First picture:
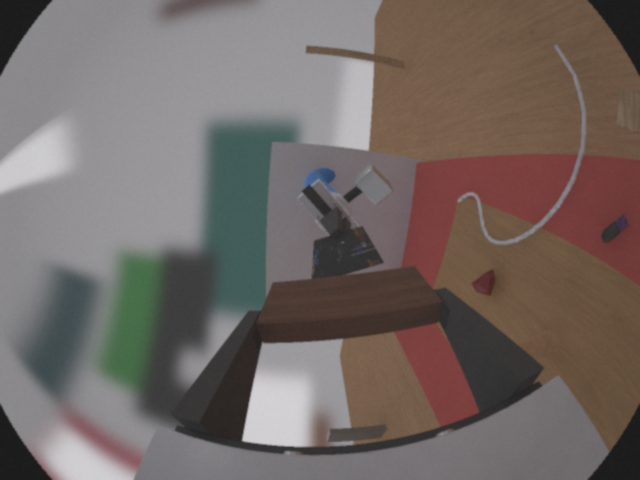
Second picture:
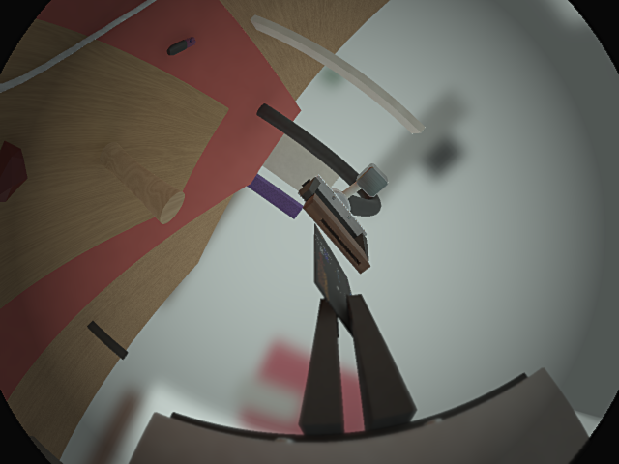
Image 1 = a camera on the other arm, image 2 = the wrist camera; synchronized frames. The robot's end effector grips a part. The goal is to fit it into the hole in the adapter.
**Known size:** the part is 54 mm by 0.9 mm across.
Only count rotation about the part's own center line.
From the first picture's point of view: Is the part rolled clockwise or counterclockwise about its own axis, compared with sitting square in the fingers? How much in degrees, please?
Clockwise, 23.1 degrees
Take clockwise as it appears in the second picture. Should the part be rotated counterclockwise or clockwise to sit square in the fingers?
Clockwise
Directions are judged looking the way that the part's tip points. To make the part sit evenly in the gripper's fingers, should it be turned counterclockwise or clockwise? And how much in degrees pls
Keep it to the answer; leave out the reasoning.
Clockwise, 23.1 degrees
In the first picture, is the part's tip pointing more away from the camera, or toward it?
Toward
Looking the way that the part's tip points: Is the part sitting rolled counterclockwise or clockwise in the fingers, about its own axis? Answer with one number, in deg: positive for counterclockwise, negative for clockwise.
23.1
